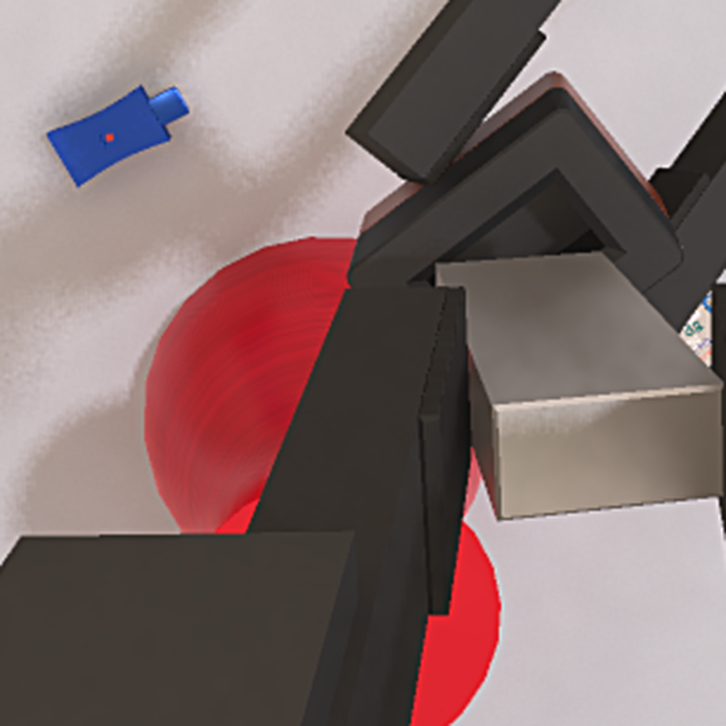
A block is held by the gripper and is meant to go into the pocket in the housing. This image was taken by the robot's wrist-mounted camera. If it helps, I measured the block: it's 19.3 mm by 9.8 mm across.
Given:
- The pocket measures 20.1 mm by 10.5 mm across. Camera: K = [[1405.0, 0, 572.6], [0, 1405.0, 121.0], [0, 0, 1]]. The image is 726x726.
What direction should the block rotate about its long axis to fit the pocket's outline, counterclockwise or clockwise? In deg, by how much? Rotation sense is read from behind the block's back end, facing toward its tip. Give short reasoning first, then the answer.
Across its tip, its midline runs from (437, 304) to (601, 291)
Matched to the pocket, that would run from (455, 351) to (584, 244)
So it's rolled about 37° clockwise
So: counterclockwise, 37 deg

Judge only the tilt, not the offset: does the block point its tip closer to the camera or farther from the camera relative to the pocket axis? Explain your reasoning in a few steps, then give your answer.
Tip at (520, 298)
30 mm back along its center line: (567, 378)
If it were straight, that would be at (527, 409)
The difference has a component of 26.2 px closer to the camera
At about 9.76 px/mm, that's 26.2 / 9.76 = 2.7 mm
Its back end leans asin(2.7 / 30) = 5° that way, so its tip points farther from the camera
So: farther

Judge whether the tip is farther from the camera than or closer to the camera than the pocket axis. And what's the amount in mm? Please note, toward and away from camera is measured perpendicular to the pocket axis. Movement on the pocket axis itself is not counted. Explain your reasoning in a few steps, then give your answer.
Tip at (520, 298), pocket at (516, 268)
Gap along the axis ≈ 10.5 mm
Pushed straight in, it lands at (518, 268)
Its miss has a component of 0.1 px farther from the camera
Scale that way ≈ 7.71 px/mm
Offset = 0.1 / 7.71 = 0.0 mm
So: 0.0 mm

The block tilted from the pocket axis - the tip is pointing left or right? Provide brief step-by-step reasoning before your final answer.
Tip at (520, 298)
30 mm back along its center line: (567, 378)
If it were straight, that would be at (527, 409)
The difference has a component of 42.3 px right
At about 10.52 px/mm, that's 42.3 / 10.52 = 4.0 mm
Its back end leans asin(4.0 / 30) = 8° that way, so its tip points left
So: left
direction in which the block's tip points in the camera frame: [-0.19, -0.13, 0.97]
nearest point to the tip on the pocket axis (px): (518, 298)
